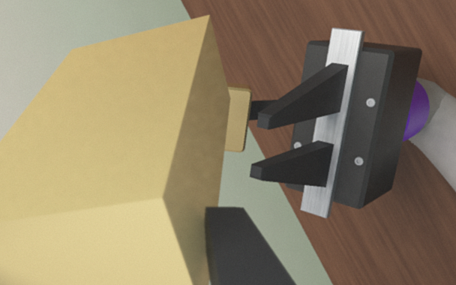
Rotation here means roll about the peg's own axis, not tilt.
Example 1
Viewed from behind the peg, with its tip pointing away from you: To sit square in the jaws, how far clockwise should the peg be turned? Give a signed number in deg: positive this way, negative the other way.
18
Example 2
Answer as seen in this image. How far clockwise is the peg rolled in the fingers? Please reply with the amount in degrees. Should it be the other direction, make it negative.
-18
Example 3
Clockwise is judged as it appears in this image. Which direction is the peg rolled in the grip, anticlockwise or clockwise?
Anticlockwise
